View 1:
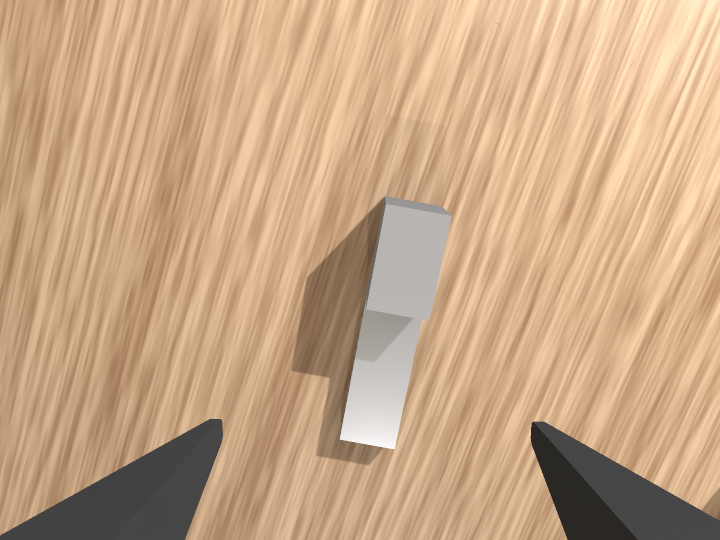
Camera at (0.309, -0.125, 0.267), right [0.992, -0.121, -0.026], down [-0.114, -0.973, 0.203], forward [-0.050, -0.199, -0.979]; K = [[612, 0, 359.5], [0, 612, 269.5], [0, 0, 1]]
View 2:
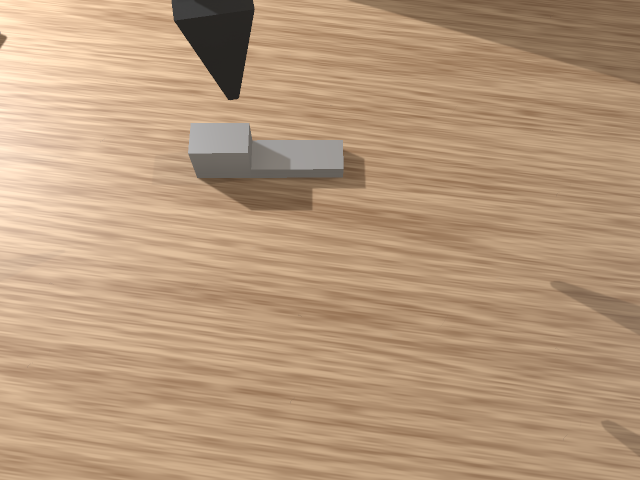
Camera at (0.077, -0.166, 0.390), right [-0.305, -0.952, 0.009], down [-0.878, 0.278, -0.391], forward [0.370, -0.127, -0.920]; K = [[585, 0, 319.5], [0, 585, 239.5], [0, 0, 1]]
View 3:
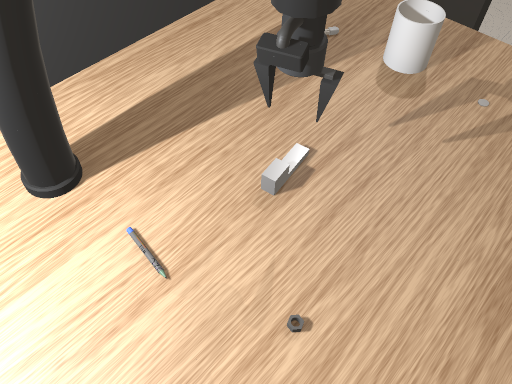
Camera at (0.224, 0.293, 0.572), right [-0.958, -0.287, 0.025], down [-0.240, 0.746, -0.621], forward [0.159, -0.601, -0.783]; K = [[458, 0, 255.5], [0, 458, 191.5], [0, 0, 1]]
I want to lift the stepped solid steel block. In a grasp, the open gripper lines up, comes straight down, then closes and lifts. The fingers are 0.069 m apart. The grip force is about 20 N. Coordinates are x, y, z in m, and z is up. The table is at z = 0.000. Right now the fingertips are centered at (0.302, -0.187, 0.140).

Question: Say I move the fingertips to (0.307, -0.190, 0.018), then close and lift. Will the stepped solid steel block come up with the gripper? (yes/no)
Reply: yes
